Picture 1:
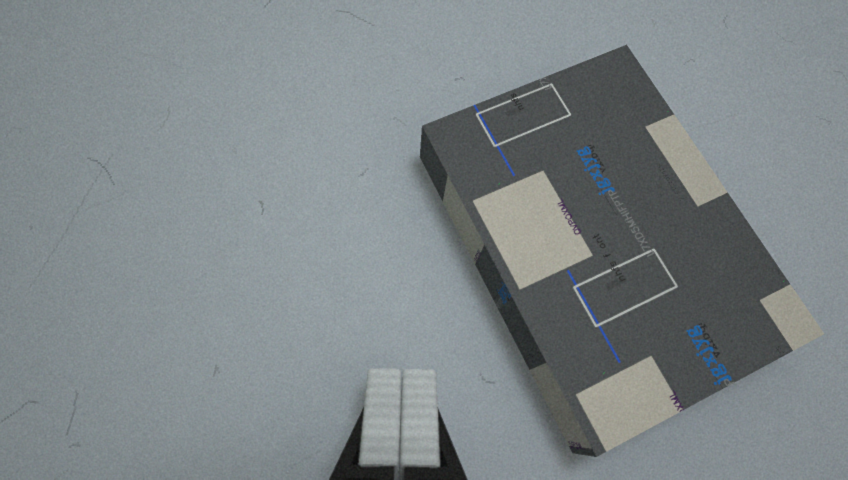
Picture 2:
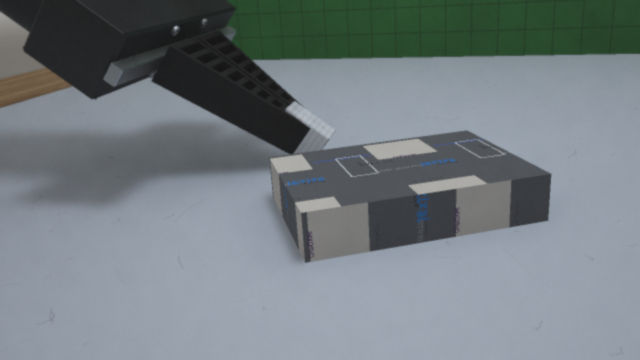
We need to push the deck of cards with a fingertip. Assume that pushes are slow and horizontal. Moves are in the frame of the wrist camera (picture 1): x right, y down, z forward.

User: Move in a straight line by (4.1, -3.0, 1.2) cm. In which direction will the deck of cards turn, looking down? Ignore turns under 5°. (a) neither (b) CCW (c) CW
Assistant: a

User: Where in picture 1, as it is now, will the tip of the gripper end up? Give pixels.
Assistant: (552, 275)

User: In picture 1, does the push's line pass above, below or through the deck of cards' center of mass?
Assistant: Through it

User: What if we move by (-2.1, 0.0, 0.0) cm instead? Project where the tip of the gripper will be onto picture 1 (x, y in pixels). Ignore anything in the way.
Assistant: (319, 395)
